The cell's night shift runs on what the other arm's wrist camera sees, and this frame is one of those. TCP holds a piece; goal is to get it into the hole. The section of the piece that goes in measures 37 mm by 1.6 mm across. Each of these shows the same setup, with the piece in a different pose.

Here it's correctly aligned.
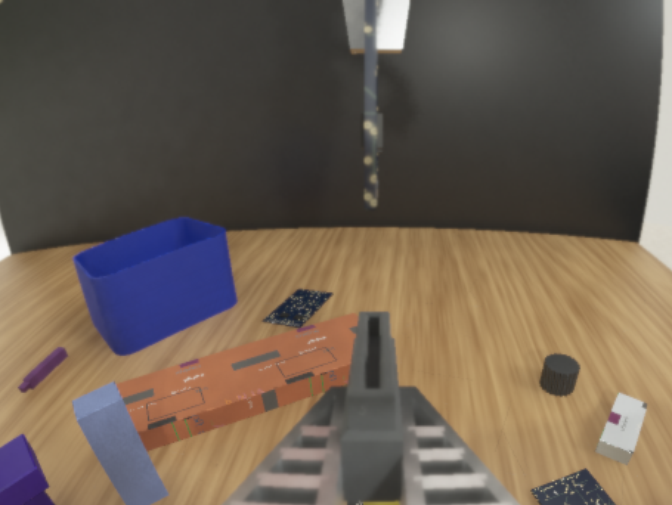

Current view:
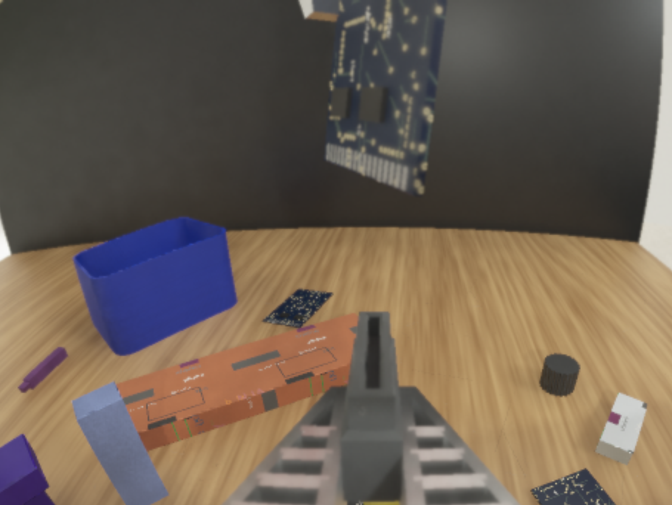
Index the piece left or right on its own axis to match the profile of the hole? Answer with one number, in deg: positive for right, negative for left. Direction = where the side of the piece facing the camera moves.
-27.7
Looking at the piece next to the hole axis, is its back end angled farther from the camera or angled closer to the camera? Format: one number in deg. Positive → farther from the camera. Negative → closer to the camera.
-8.7
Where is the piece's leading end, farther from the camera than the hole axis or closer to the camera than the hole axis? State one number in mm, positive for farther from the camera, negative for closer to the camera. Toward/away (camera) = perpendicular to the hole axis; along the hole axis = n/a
-3
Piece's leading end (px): [363, 174]
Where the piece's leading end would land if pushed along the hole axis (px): [365, 349]

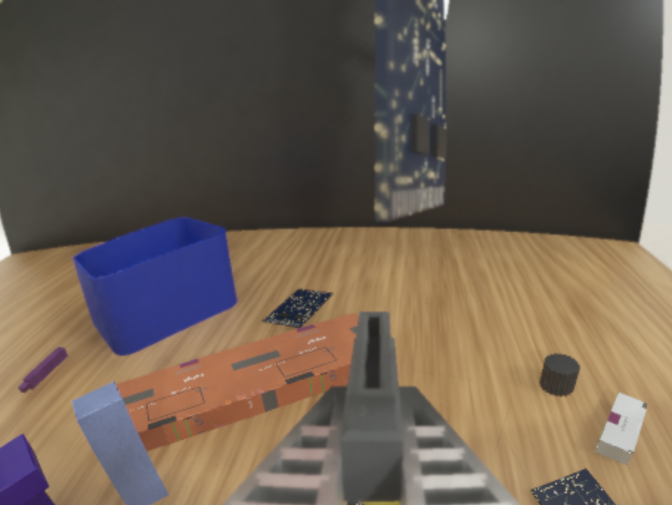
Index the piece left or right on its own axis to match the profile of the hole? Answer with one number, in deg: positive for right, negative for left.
20.3
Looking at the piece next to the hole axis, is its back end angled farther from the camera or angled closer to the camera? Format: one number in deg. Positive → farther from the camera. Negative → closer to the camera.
0.0
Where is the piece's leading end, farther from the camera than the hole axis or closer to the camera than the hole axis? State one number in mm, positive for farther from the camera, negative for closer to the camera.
-8
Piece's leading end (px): [417, 211]
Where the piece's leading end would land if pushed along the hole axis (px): [413, 359]

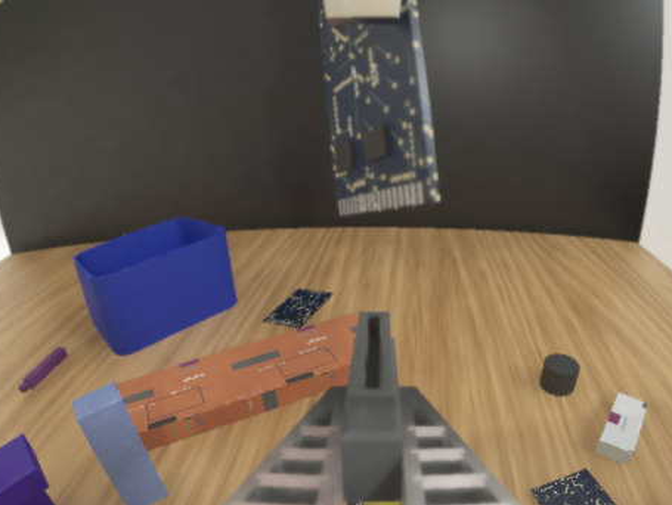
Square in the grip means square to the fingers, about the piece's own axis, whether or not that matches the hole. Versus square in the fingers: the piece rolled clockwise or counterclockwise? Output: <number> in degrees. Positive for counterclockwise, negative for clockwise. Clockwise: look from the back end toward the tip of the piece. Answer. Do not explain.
30.1
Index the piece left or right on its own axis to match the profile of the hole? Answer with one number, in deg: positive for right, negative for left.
-29.8
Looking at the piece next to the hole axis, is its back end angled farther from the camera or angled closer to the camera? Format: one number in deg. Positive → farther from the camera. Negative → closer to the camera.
6.5
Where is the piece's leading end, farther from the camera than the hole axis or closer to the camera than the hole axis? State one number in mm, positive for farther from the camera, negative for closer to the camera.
3
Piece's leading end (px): [379, 211]
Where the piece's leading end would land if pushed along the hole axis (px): [379, 338]

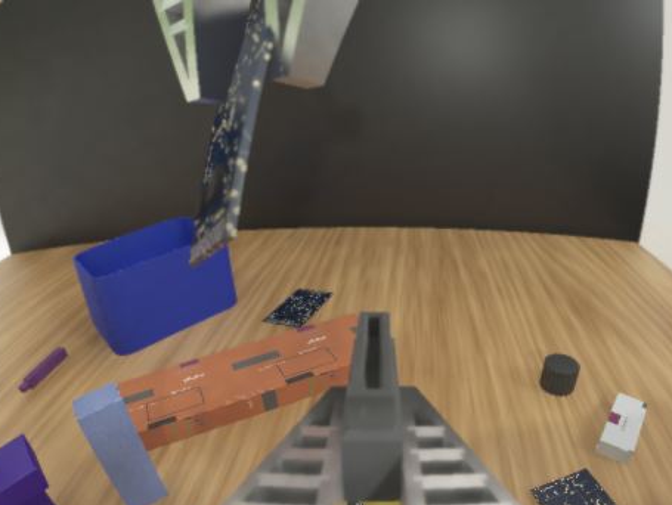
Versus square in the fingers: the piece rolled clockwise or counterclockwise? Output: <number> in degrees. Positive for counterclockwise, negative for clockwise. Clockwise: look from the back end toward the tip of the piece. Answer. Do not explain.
-32.6
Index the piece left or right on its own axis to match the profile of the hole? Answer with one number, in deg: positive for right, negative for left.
-33.3
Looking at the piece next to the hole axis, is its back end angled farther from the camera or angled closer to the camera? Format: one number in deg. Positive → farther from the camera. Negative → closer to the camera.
21.1
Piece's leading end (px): [206, 255]
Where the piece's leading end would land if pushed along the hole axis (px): [219, 354]

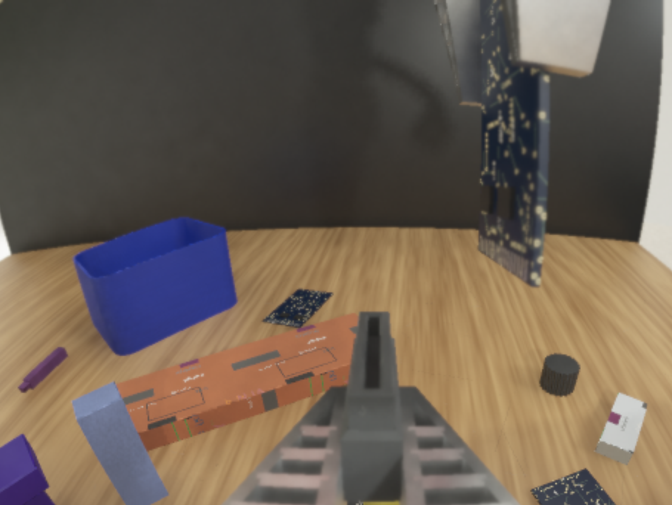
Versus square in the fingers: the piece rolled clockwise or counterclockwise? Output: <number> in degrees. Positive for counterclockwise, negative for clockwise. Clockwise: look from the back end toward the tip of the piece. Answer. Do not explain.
0.0
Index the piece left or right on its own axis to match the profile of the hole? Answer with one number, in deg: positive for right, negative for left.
-1.0
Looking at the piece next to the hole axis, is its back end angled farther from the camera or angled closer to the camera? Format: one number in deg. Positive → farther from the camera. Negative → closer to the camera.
1.3
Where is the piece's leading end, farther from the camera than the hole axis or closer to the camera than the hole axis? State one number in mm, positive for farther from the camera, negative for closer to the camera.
4
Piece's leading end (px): [502, 265]
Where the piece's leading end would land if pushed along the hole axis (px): [495, 342]

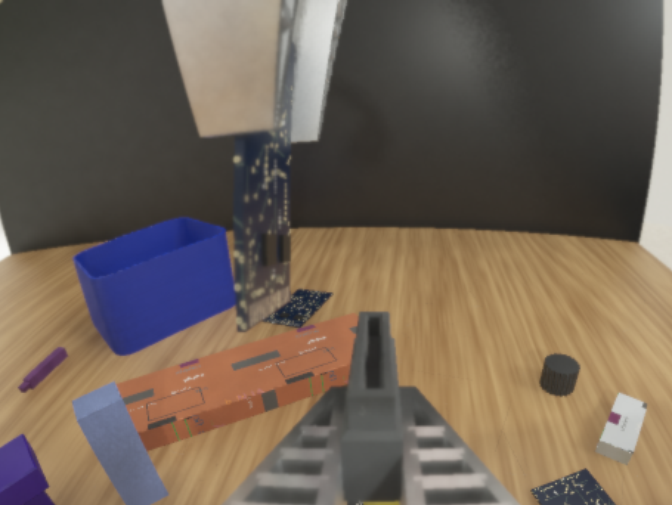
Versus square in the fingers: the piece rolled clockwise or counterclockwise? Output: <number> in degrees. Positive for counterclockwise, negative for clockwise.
0.2
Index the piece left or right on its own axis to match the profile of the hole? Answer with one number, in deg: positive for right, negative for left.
-0.2
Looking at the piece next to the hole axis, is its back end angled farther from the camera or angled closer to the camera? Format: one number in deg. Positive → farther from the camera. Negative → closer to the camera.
9.1
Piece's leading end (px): [269, 313]
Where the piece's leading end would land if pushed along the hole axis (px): [272, 346]

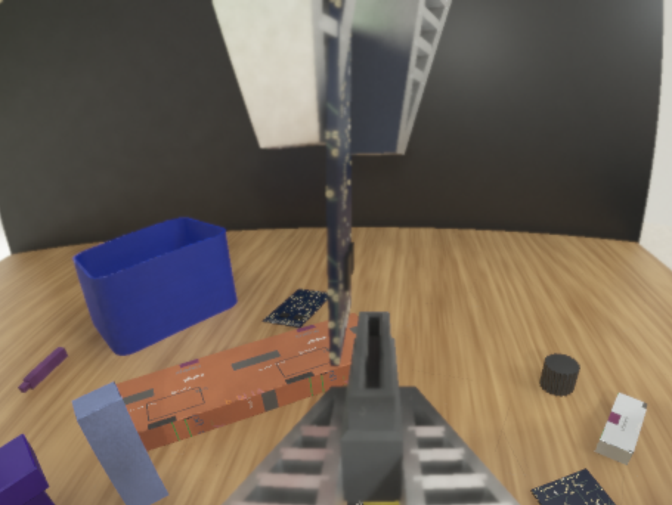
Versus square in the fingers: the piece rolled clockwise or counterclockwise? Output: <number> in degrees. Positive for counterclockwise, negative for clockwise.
27.2
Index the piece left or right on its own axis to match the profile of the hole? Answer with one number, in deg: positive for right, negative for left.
-0.4
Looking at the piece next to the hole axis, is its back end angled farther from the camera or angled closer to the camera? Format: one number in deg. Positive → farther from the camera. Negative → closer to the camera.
1.1
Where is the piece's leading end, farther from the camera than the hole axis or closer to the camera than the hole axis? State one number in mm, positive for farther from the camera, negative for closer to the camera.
0
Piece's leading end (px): [342, 329]
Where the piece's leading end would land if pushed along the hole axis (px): [343, 344]
